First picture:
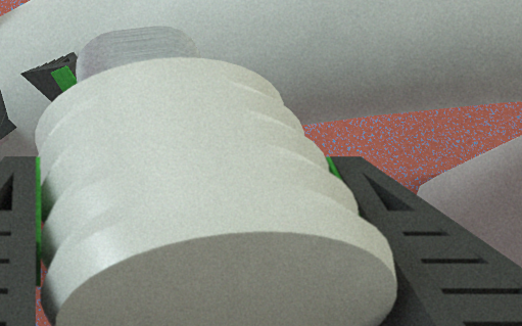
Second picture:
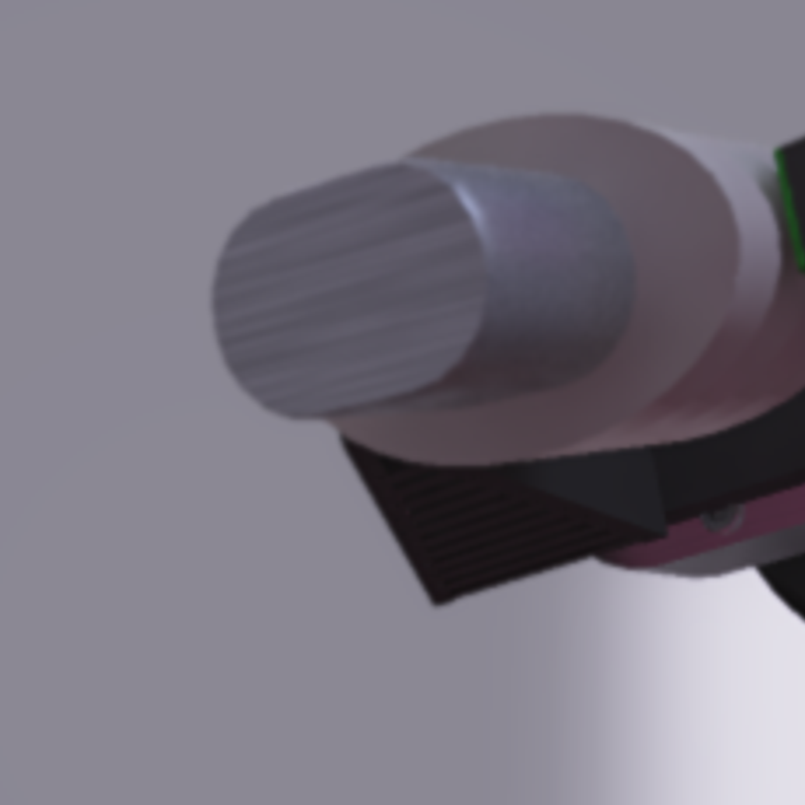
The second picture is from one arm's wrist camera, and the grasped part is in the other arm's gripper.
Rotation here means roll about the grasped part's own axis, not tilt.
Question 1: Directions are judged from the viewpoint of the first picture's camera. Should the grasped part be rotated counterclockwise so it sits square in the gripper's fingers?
No
